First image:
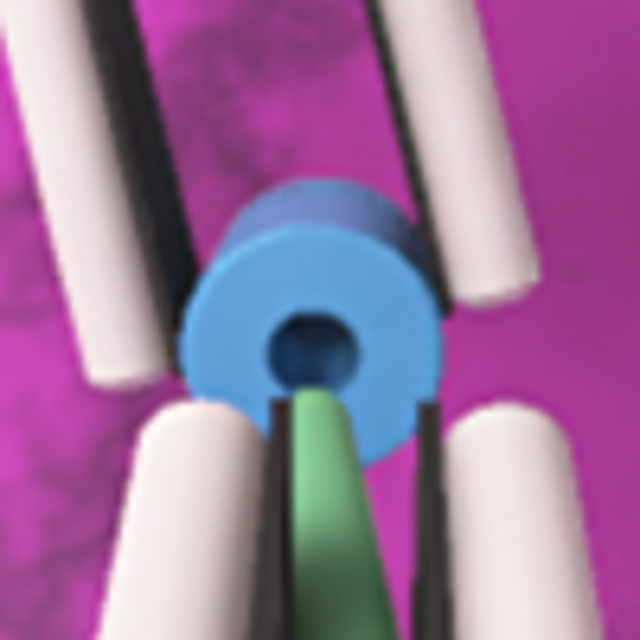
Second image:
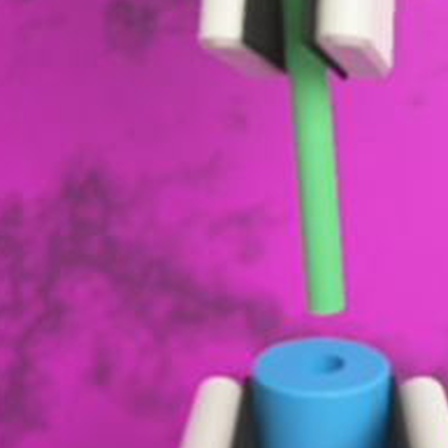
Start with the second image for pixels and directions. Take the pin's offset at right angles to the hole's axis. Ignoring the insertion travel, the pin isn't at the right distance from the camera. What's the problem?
It's too far from the camera.
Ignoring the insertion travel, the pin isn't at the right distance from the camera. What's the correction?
Bring it closer to the camera.
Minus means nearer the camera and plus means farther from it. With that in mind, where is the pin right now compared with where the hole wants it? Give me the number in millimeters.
+3.2 mm
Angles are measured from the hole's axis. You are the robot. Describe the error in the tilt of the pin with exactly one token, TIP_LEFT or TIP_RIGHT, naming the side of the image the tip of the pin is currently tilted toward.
TIP_RIGHT
